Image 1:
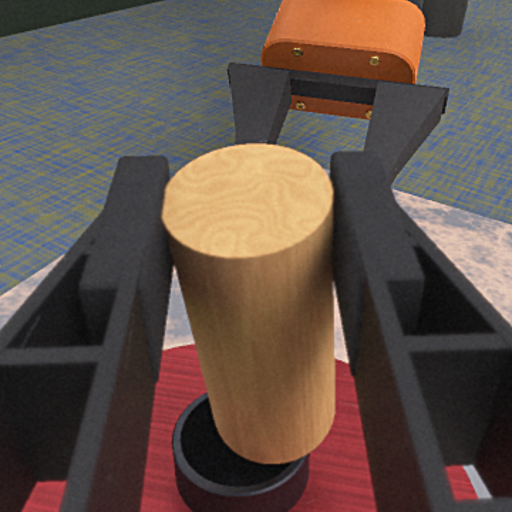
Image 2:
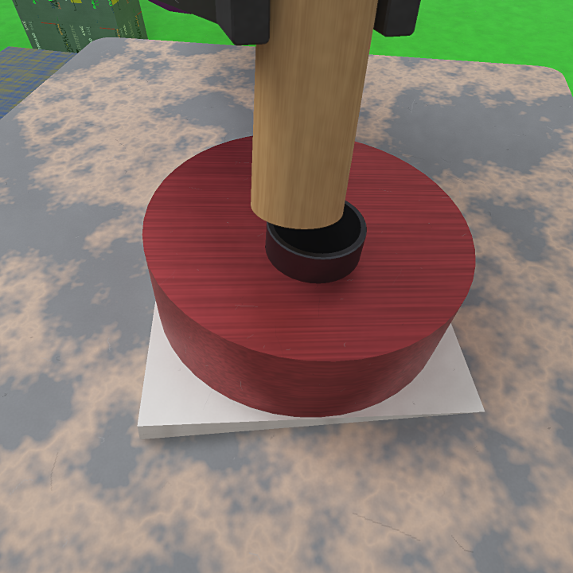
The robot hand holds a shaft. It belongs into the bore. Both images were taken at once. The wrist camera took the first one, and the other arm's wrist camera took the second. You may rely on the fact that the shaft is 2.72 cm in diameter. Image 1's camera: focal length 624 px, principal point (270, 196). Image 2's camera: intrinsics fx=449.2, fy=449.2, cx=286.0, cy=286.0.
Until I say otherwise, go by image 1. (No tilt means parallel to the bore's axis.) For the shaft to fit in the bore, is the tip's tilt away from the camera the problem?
Yes
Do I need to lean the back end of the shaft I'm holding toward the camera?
No.
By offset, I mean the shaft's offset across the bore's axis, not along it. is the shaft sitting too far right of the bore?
yes
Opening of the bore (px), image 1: (241, 433)
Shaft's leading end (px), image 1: (274, 404)
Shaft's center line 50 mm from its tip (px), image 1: (253, 250)
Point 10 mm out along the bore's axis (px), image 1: (239, 401)
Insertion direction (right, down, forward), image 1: [0.01, 0.88, 0.48]
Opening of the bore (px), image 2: (317, 222)
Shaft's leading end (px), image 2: (297, 206)
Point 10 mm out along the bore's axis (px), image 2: (321, 196)
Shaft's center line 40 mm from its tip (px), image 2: (311, 55)
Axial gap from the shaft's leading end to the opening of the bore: 8.1 mm
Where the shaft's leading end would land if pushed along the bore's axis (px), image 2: (294, 227)
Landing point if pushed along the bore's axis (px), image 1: (274, 429)
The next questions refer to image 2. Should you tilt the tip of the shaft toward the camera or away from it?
away
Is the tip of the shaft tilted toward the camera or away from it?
toward
